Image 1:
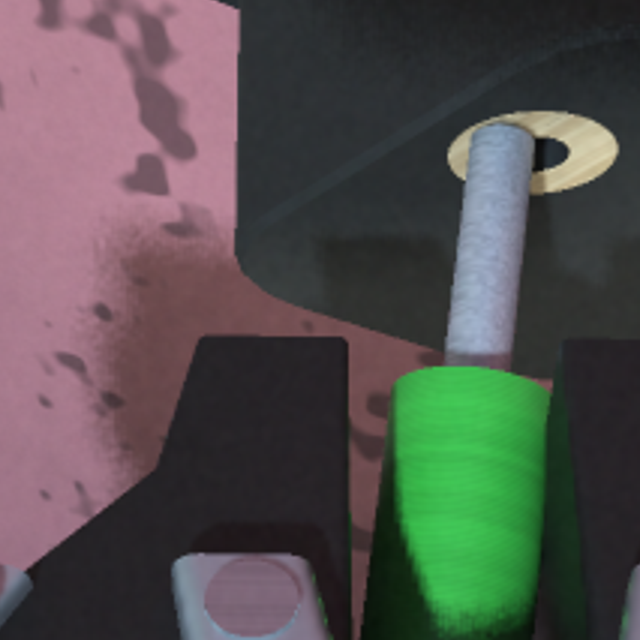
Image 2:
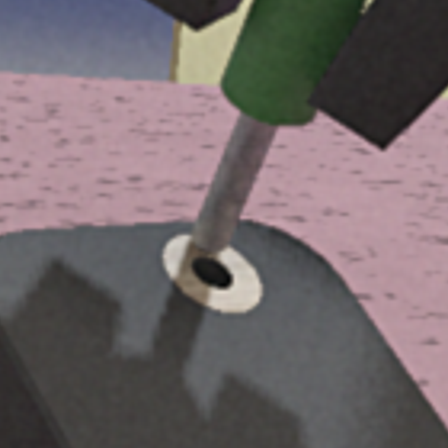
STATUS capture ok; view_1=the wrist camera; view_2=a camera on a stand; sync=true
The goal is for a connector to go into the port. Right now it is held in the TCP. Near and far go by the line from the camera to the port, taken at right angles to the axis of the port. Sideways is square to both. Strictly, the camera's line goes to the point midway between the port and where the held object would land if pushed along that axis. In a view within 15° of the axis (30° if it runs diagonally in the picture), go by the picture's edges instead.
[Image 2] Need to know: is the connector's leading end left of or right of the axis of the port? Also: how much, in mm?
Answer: 2.0 mm left

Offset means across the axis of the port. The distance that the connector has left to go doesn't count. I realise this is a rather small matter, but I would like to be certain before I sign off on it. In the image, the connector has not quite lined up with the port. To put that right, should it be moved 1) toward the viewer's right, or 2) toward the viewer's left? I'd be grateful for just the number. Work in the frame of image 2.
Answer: 1

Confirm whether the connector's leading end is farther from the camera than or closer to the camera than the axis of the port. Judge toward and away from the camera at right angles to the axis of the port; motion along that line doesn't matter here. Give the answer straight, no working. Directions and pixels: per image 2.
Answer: farther

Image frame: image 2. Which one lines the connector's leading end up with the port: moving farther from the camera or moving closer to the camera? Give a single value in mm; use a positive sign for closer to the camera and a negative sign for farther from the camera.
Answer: 3.3

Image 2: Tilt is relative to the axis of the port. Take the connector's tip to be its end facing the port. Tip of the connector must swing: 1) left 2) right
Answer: 1

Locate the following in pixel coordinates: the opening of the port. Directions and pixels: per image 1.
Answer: [532, 154]

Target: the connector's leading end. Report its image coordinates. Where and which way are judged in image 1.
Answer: [503, 133]

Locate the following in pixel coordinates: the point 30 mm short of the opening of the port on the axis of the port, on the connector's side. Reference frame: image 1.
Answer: [547, 606]

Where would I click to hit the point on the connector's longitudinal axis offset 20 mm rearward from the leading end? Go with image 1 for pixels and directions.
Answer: [469, 431]

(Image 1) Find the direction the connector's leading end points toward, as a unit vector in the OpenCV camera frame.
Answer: [0.14, -0.94, 0.31]

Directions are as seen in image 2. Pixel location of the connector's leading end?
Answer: [207, 244]

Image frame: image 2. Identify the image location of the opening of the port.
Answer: [212, 273]

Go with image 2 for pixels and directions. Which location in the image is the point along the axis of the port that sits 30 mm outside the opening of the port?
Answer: [357, 36]

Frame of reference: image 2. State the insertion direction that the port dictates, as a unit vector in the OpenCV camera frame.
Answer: [-0.33, 0.63, 0.70]

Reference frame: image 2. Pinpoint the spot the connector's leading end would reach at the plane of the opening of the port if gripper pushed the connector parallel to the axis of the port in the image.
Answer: [205, 246]

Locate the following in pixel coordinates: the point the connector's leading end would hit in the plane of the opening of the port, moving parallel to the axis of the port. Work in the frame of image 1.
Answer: [503, 128]
